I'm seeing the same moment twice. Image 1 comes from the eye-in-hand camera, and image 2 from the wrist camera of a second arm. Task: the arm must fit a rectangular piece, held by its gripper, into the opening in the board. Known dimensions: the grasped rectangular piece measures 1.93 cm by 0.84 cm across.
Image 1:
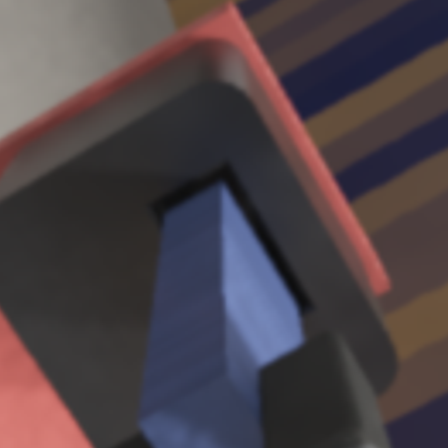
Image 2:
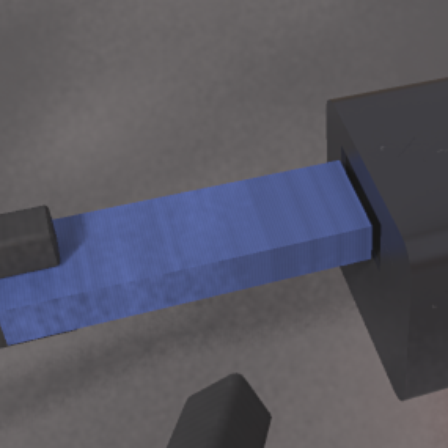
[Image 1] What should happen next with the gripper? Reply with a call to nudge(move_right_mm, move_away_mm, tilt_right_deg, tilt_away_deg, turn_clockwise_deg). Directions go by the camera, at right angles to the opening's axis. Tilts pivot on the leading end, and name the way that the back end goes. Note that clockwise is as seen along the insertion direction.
nudge(0.0, 0.0, 0, 0, 0)
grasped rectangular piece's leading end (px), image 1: x=231, y=260
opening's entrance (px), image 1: x=231, y=258
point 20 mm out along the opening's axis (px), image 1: x=233, y=309
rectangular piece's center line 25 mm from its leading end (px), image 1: x=234, y=327
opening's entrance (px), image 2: x=360, y=207
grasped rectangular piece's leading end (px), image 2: x=354, y=208
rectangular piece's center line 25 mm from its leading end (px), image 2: x=224, y=237
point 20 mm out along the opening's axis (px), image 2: x=256, y=230
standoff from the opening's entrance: 1 mm
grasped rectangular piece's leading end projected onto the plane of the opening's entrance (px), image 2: x=360, y=207
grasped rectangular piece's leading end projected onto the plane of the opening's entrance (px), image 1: x=231, y=258
